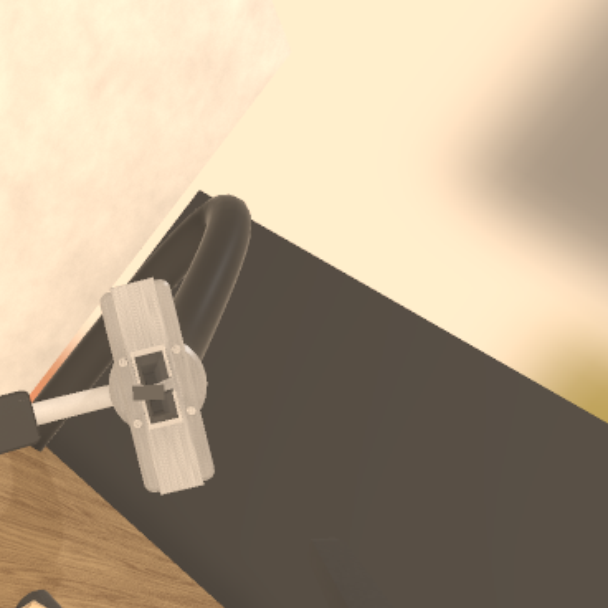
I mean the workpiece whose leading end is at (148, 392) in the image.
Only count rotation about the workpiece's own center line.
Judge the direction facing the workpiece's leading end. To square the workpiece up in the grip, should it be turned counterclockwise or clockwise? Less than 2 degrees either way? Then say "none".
counterclockwise
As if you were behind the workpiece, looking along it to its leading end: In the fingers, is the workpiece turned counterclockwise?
yes
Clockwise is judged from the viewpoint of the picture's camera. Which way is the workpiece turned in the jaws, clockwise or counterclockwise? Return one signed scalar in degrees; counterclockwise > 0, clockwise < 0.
-11
